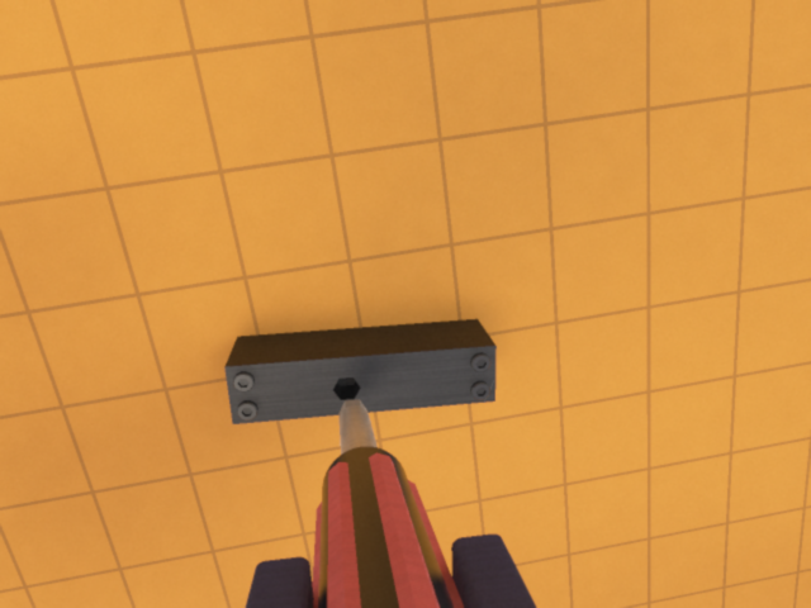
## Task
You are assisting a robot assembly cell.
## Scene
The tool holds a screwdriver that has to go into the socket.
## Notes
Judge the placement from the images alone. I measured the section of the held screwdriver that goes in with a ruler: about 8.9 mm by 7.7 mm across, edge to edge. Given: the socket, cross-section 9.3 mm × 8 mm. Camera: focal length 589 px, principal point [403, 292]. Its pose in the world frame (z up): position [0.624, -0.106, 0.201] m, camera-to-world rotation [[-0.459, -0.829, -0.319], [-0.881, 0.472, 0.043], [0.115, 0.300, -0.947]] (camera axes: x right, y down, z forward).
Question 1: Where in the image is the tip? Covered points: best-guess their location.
[353, 412]

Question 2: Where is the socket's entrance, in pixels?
[346, 388]

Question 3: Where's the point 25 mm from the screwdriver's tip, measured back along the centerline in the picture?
[356, 435]

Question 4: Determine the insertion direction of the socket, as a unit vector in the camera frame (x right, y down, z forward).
[-0.11, -0.30, 0.95]

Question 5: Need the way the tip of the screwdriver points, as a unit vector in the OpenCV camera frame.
[-0.12, -0.04, 0.99]

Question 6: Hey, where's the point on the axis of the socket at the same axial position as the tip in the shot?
[347, 408]

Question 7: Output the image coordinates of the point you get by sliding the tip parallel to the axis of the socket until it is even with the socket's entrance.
[351, 392]

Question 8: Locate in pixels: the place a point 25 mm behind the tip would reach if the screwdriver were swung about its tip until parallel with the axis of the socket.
[356, 458]

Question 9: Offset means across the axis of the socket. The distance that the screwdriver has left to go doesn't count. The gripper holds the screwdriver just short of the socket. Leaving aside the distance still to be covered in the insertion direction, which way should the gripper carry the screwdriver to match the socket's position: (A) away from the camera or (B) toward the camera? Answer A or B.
B

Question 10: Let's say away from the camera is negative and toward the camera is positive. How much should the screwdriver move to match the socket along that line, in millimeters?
+1.3 mm

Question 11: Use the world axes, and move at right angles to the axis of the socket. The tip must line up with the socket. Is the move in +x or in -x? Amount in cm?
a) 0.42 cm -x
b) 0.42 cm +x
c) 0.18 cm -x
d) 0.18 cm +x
d

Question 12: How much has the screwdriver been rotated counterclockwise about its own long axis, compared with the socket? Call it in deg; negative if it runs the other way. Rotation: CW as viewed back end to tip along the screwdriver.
1

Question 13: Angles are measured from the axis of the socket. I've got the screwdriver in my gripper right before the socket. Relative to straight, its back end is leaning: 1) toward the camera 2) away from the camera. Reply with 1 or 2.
1

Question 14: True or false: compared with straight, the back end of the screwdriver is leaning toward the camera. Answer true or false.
true

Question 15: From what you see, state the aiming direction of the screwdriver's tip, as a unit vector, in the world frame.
[-0.22, 0.13, -0.97]

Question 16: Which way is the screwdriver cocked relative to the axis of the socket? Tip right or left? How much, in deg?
Left, 1°

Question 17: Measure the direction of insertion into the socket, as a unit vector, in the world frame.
[0.00, 0.00, -1.00]

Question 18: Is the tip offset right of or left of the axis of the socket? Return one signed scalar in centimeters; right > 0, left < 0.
0.15
